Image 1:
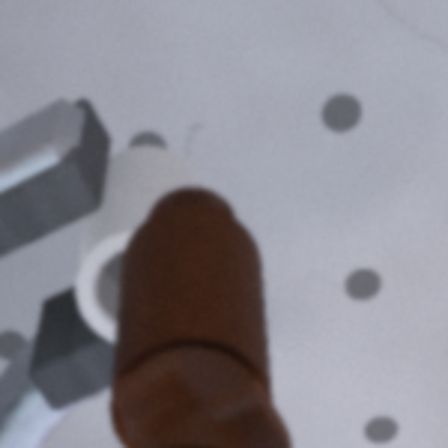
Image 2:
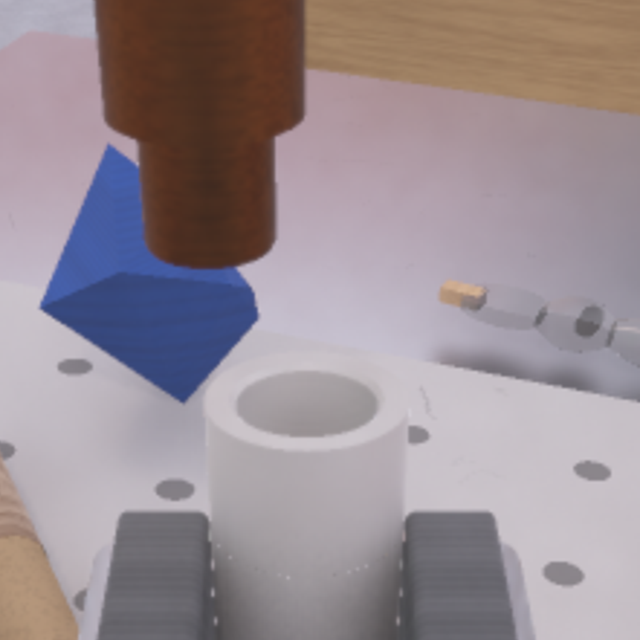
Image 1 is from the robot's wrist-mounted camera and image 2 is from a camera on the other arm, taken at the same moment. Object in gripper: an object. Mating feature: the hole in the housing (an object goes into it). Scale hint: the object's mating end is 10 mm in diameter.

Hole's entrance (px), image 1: (141, 291)
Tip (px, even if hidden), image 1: (191, 228)
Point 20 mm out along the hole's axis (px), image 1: (136, 381)
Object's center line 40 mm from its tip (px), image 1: (191, 435)
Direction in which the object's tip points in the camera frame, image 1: [0.02, -0.63, 0.77]
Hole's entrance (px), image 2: (306, 398)
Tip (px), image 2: (210, 243)
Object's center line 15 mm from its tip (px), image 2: (201, 34)
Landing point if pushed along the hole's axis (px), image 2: (214, 335)
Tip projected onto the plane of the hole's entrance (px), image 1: (191, 198)

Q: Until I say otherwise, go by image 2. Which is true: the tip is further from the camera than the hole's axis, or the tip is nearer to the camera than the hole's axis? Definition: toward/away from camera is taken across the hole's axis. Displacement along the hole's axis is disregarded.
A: Further

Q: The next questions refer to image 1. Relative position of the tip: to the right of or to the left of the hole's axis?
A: Right

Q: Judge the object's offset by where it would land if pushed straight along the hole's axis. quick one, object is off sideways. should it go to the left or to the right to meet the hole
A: to the left
